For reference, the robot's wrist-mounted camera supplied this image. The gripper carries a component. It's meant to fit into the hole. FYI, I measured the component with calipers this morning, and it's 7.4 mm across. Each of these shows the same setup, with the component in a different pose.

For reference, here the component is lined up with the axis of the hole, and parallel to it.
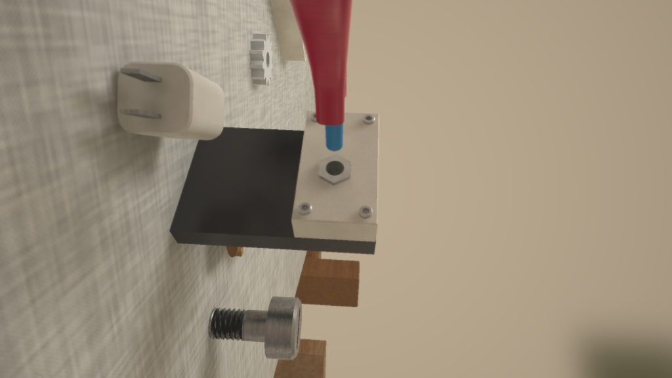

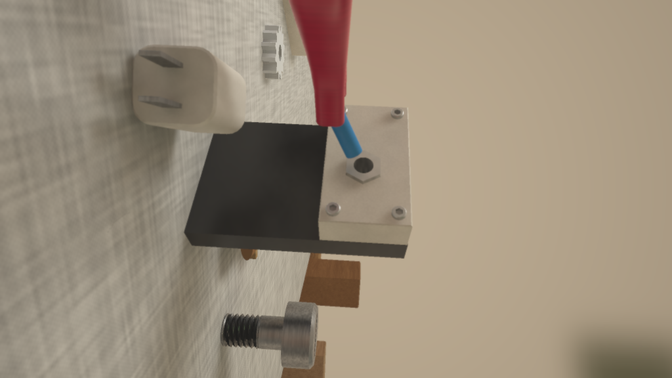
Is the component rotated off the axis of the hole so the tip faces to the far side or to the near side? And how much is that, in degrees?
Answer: 21° to the near side

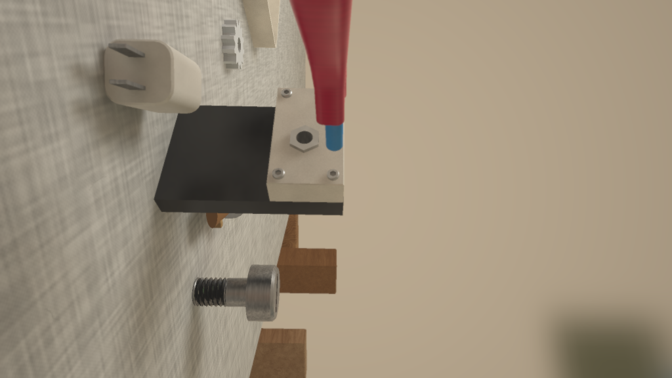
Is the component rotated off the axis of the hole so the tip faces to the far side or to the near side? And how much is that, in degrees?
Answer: 1° to the near side

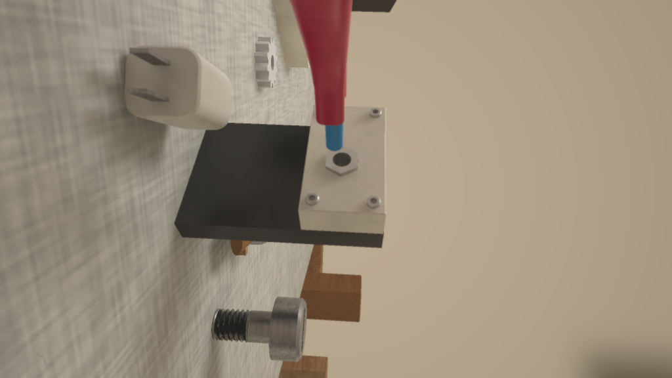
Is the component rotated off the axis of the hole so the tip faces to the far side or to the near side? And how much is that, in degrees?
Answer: 2° to the far side
